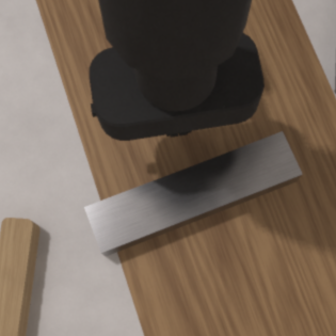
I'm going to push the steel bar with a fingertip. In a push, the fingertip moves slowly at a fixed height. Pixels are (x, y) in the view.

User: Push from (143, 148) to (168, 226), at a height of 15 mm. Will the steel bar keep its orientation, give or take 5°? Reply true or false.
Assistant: false
